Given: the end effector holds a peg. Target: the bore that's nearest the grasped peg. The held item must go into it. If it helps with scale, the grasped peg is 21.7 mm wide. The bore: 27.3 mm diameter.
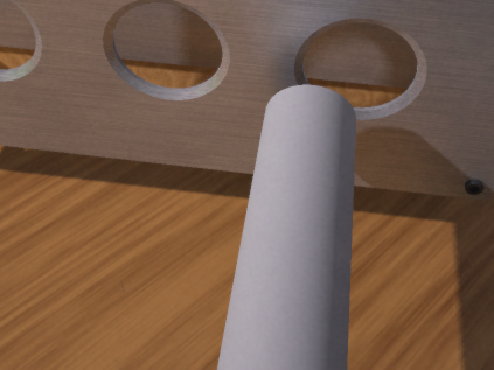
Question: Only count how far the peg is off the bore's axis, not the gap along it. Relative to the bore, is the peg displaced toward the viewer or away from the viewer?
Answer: Away from the viewer

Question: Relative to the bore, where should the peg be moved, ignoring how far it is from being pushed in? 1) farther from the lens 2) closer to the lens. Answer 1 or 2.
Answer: 2

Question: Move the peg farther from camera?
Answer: No

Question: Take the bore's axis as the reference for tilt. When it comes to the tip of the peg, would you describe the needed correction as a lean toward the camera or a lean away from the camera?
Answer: Away

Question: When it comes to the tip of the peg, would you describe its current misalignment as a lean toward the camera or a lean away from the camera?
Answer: Toward

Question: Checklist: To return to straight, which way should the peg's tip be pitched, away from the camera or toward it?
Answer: The tip should be pitched 2° away from the camera.

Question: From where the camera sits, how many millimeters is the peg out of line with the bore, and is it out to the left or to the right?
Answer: 11 mm, to the left

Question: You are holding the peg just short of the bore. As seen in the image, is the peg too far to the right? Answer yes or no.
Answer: No
